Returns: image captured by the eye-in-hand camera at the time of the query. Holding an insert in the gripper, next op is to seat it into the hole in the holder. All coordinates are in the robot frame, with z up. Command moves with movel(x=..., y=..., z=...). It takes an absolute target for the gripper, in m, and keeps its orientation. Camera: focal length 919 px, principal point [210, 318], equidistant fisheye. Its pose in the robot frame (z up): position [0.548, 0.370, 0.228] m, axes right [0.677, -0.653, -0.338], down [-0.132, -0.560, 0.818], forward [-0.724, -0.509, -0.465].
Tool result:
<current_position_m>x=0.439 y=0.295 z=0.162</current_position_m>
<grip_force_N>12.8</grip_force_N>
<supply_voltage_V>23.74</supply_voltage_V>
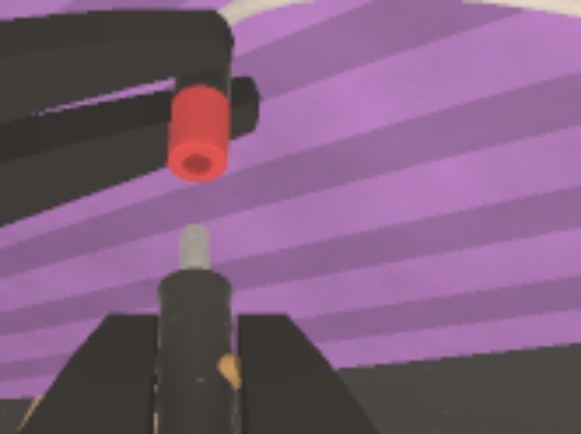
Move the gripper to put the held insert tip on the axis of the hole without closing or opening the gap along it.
movel(x=0.441, y=0.297, z=0.162)
